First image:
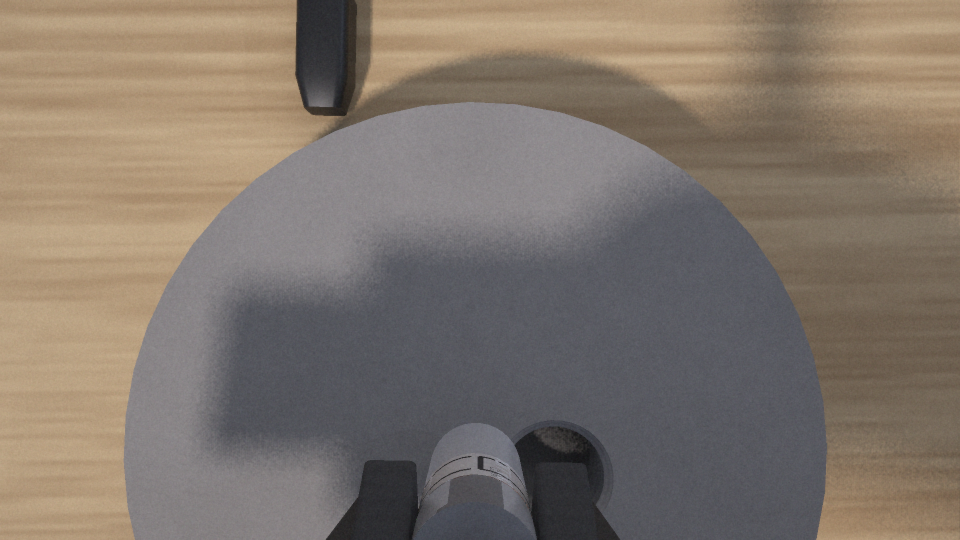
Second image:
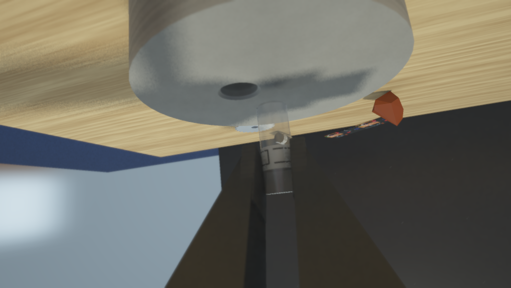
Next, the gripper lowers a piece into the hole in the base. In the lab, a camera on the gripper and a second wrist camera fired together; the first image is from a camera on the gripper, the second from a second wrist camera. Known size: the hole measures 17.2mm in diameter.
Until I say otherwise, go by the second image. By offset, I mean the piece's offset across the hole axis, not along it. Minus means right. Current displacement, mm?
-14 mm
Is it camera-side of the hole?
No.
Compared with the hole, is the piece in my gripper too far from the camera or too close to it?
It's too far from the camera.
